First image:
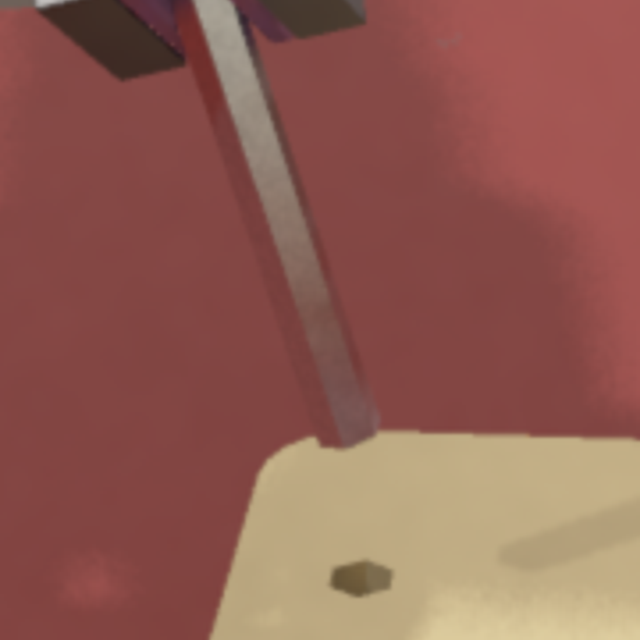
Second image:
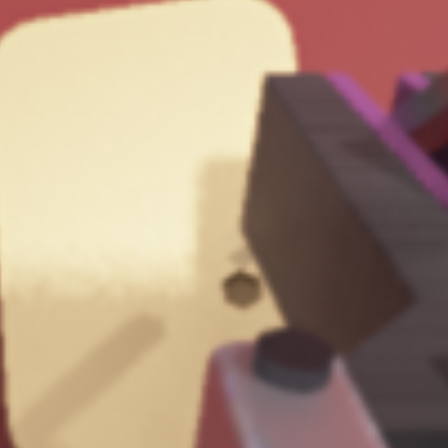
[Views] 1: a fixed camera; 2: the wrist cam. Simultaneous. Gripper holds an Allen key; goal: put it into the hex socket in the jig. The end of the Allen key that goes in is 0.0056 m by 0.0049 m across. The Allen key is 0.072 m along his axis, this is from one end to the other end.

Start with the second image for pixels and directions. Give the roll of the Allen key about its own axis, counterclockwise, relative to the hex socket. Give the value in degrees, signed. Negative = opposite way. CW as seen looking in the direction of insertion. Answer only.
-2

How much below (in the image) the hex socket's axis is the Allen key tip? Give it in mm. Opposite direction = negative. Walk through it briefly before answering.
Tip at (242, 248), hex socket at (242, 289)
Gap along the axis ≈ 15.1 mm
Pushed straight in, it lands at (240, 271)
Its miss has a component of 18.3 px toward the top of the picture
Scale that way ≈ 6.92 px/mm
Offset = 18.3 / 6.92 = 2.6 mm
So: -2.6

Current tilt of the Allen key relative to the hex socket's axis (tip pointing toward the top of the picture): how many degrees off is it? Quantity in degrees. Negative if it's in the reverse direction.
1

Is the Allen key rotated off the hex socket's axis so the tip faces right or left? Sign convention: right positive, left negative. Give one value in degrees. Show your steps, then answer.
Tip at (242, 248)
50 mm back along its center line: (404, 137)
If it were straight, that would be at (249, 132)
The difference has a component of 156.0 px right
At about 11.49 px/mm, that's 156.0 / 11.49 = 13.6 mm
Its rear end leans asin(13.6 / 50) = 16° that way, so its tip points left
So: -16
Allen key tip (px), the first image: (351, 437)
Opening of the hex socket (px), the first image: (361, 578)
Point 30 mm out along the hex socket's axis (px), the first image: (352, 261)
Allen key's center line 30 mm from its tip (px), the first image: (242, 109)
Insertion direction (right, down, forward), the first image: [0.01, 0.93, 0.38]
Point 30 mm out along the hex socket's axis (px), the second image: (245, 243)
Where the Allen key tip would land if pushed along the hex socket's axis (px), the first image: (356, 595)

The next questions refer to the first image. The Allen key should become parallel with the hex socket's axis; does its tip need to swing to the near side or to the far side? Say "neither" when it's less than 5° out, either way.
neither

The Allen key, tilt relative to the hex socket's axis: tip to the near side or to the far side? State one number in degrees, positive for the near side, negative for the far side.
4

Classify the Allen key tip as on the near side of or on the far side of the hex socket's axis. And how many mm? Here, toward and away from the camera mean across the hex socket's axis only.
Near side, 2.6 mm

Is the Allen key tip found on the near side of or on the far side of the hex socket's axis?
Near side

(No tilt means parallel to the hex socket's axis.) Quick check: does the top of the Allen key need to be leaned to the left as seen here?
No.

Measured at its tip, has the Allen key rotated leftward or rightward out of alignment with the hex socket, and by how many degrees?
Rightward, 15°
